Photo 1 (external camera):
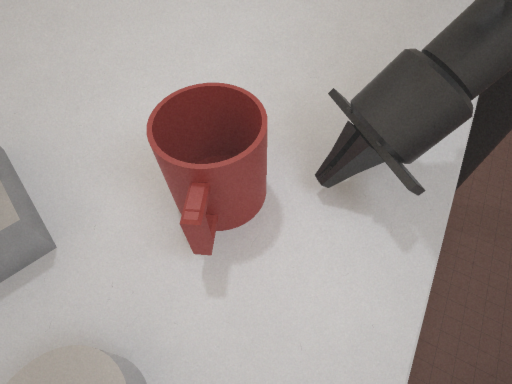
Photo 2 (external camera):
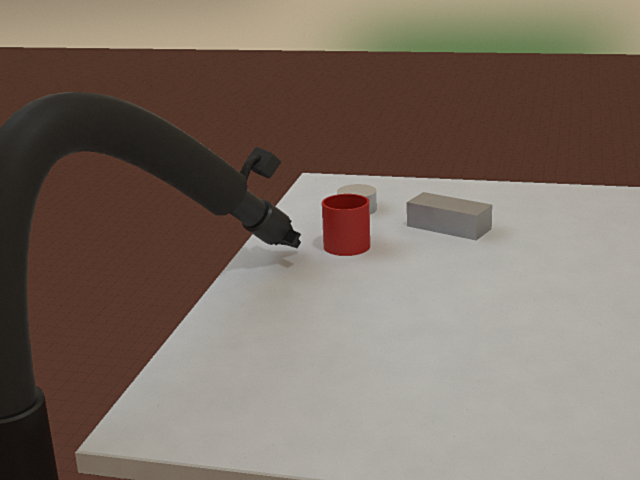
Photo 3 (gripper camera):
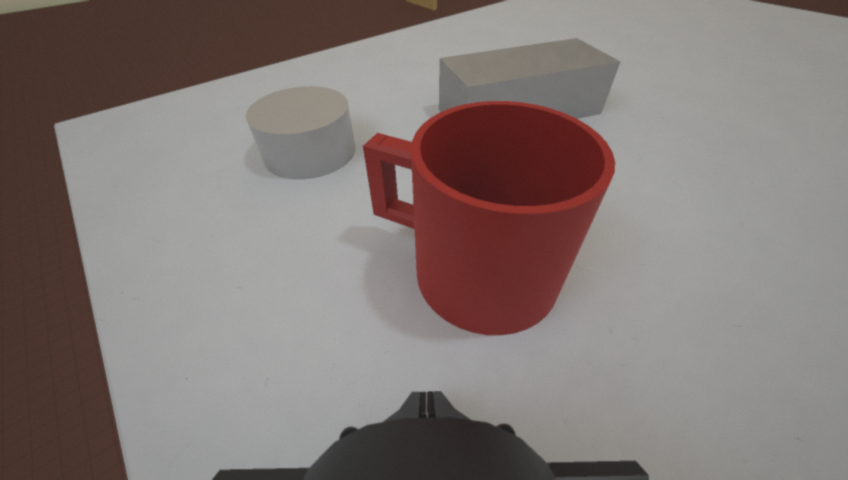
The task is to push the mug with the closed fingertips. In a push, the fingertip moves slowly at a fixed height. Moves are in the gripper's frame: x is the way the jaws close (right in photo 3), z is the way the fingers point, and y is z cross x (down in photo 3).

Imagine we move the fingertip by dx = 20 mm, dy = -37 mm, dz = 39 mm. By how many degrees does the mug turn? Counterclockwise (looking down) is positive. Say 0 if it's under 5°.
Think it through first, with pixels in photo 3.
The push goes from (426, 405) to (467, 285).
In photo 3, it goes mostly up.
The center of mass is at (482, 225). Projected to the push's height, it's at (478, 250).
The push's line passes through the center of mass.
Pushing up, through the center of mass, slides it with almost no turn.
Answer: 0
